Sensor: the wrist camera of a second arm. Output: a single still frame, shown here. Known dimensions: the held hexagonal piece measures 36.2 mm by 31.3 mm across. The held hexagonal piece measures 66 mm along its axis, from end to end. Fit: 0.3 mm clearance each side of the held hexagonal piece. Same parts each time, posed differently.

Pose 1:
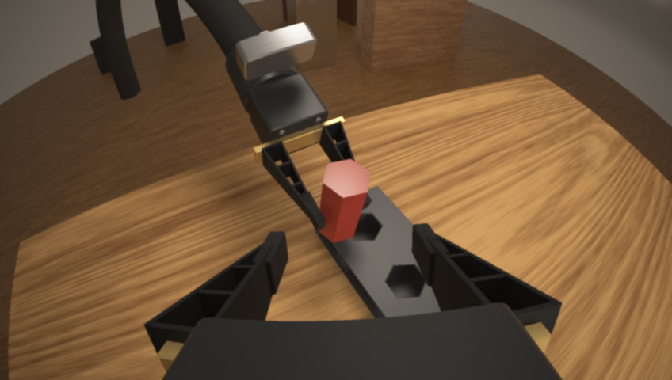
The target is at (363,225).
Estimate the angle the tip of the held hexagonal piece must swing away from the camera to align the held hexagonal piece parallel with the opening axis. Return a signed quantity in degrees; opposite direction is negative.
-4
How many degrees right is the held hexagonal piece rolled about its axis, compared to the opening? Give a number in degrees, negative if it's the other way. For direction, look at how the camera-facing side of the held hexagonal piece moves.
19
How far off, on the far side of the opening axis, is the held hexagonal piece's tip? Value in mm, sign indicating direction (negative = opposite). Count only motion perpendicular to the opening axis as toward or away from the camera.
-16
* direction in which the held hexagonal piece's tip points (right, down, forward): [-0.11, 0.60, 0.79]
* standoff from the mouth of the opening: 21 mm

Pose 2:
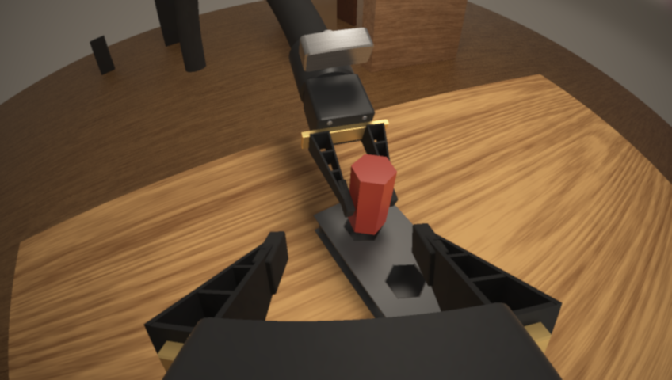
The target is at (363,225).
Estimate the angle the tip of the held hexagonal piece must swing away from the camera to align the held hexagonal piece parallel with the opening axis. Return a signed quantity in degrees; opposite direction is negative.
0
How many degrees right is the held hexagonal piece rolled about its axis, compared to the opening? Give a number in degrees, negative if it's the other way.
-10
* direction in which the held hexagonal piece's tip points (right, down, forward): [-0.02, 0.67, 0.74]
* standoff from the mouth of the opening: 10 mm

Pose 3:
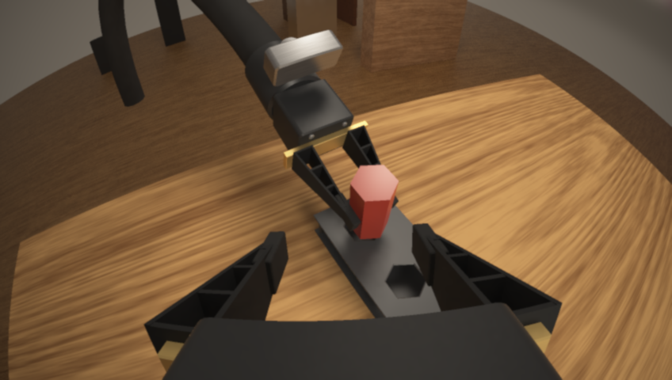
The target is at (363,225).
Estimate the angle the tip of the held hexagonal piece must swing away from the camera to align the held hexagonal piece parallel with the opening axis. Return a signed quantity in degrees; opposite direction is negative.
-9
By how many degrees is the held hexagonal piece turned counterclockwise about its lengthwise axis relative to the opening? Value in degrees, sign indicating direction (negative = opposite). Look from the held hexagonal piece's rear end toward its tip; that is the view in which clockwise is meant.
2
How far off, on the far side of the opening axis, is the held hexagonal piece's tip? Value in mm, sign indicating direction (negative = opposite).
-5
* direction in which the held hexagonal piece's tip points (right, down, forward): [0.02, 0.55, 0.84]
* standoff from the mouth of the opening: 13 mm

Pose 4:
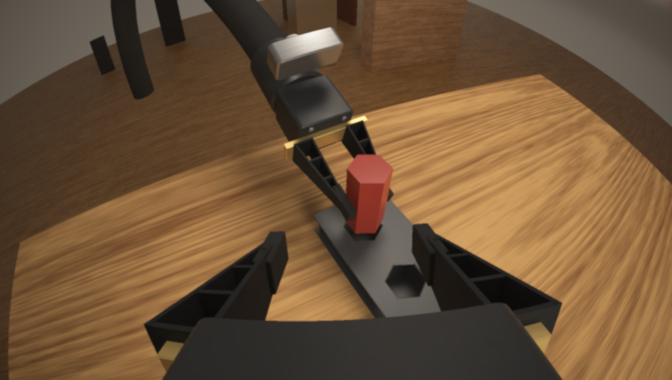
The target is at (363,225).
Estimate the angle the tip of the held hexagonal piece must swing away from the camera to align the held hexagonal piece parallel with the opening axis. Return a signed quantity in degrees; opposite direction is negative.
0
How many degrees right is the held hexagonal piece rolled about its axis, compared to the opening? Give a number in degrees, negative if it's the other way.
0
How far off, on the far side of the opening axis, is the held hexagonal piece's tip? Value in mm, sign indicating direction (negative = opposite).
0
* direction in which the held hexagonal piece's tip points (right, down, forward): [-0.01, 0.67, 0.74]
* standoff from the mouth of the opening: 11 mm

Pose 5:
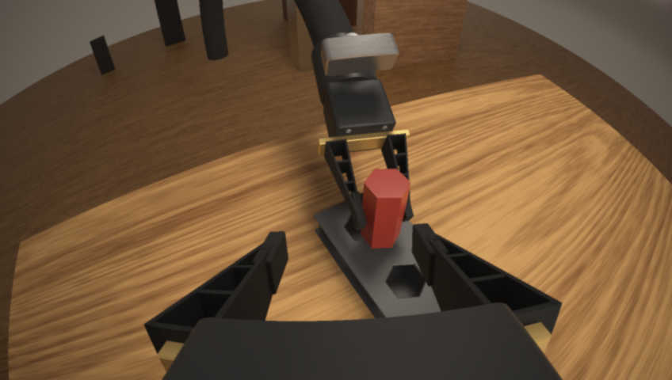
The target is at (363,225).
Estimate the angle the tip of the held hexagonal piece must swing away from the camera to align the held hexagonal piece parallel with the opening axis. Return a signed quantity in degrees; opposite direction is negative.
2
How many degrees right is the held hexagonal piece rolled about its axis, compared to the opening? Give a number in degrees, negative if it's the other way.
-2
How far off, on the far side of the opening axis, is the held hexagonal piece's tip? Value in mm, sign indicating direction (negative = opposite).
-11
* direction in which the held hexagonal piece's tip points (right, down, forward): [0.02, 0.70, 0.72]
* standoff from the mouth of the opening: 7 mm

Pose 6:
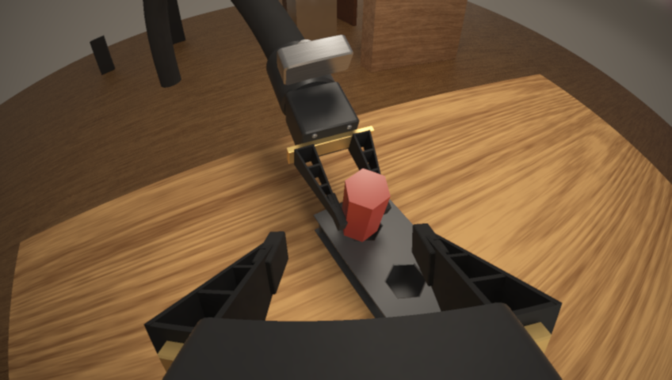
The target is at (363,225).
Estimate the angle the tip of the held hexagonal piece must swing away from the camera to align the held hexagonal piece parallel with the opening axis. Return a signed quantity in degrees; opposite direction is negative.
-11
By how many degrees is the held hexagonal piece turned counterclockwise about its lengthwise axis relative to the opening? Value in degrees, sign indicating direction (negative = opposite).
-22
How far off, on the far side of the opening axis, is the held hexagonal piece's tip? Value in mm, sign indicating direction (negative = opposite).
-3
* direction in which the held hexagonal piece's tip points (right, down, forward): [-0.03, 0.51, 0.86]
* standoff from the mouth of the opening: 7 mm

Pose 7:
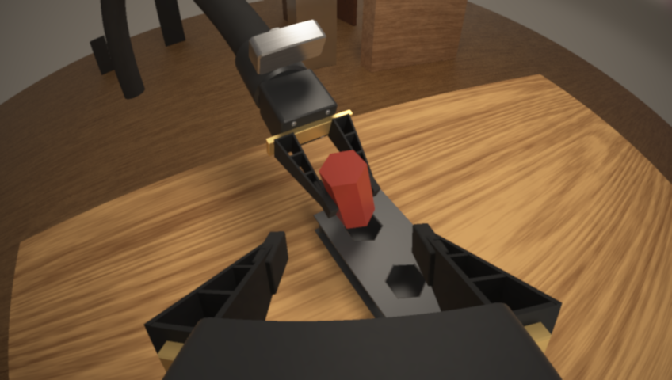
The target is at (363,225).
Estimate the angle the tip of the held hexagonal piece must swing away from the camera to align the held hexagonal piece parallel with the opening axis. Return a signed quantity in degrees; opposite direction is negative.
-9
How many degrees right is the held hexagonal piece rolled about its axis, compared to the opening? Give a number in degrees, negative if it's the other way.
1
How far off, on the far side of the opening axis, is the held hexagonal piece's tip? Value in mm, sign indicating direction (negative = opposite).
0
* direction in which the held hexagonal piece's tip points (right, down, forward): [0.20, 0.56, 0.81]
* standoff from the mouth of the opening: 20 mm

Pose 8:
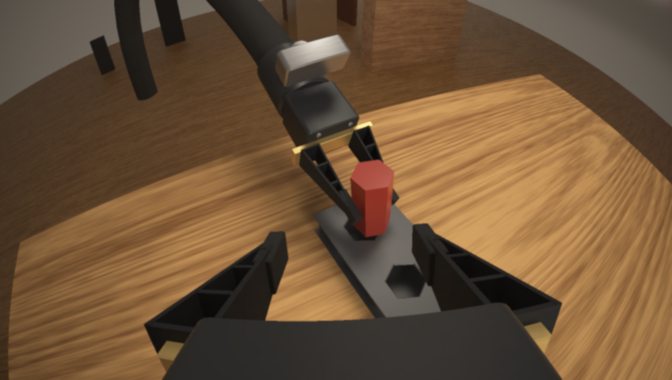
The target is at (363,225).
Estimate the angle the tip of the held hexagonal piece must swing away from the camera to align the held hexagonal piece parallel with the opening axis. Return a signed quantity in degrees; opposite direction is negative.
-1
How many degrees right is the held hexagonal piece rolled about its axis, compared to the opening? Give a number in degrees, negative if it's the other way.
7
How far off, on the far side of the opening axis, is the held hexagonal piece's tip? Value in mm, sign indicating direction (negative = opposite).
5
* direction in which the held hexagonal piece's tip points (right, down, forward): [0.08, 0.66, 0.74]
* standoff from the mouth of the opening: 2 mm
